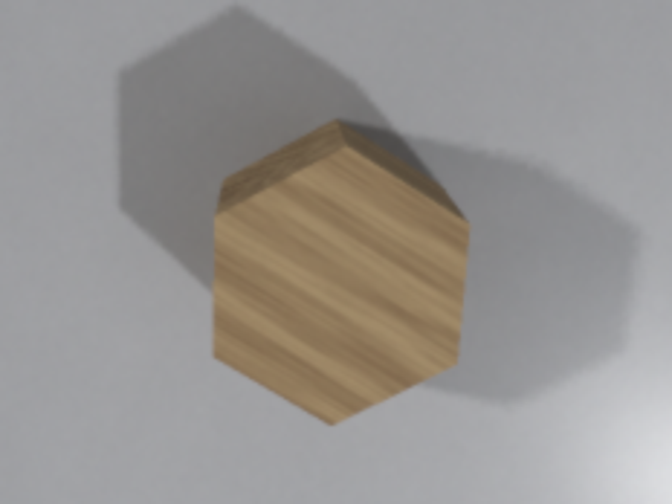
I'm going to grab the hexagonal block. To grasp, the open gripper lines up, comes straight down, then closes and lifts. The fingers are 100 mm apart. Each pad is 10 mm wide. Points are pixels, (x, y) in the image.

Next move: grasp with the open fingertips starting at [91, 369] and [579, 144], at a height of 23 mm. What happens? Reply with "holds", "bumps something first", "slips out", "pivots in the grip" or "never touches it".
holds
